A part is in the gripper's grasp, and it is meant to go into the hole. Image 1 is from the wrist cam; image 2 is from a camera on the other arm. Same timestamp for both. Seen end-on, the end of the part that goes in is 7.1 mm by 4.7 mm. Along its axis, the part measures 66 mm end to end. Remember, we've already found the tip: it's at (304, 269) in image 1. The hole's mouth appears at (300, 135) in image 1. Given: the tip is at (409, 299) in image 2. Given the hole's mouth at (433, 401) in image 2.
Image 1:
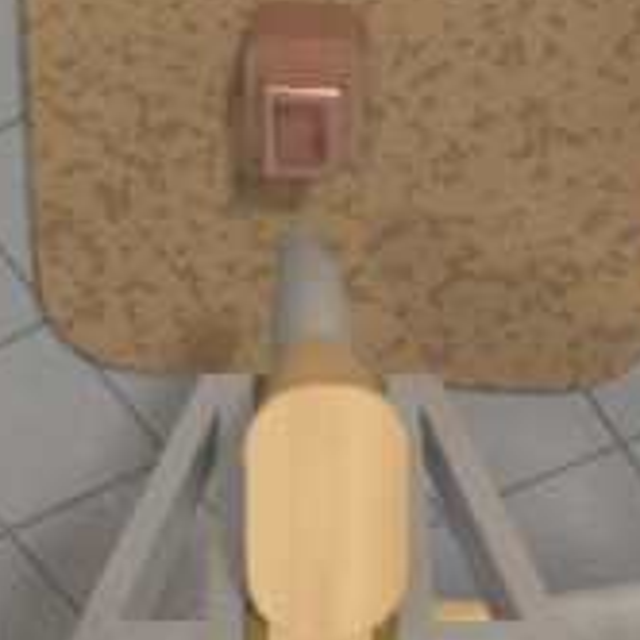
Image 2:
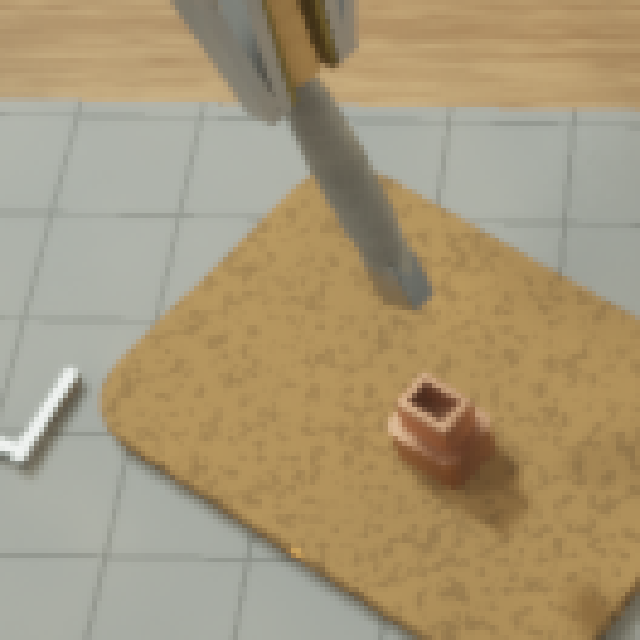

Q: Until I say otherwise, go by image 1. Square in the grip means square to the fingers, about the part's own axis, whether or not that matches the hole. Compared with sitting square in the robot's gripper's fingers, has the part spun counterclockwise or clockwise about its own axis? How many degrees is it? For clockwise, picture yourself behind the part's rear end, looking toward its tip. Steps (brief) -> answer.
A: Across its tip, its midline runs from (277, 269) to (331, 269)
Square in the fingers, that would run from (277, 269) to (331, 269)
So it's rolled about 0°
=> 0 deg
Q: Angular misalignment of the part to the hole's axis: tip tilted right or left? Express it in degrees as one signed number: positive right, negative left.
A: -2
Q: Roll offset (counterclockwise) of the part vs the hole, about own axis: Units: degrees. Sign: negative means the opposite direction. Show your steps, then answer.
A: Across its tip, its midline runs from (277, 269) to (331, 269)
Matched to the hole, that would run from (277, 268) to (331, 269)
So it's rolled about 2° counterclockwise
=> 2
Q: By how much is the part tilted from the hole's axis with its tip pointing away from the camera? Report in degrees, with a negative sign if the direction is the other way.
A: 23
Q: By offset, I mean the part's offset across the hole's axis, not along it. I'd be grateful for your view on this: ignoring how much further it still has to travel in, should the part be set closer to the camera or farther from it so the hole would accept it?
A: farther
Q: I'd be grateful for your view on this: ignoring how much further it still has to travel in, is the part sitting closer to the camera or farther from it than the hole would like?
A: closer
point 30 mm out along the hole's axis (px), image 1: (280, 320)
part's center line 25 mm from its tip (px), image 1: (311, 342)
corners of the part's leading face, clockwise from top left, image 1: (277, 229), (331, 229), (331, 308), (277, 308)
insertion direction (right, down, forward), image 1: [0.05, -0.58, 0.81]
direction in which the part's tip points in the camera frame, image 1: [-0.03, -0.23, 0.97]
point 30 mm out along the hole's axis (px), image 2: (401, 284)
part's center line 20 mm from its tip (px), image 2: (350, 186)
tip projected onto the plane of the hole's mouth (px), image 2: (434, 390)
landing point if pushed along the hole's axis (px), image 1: (317, 126)
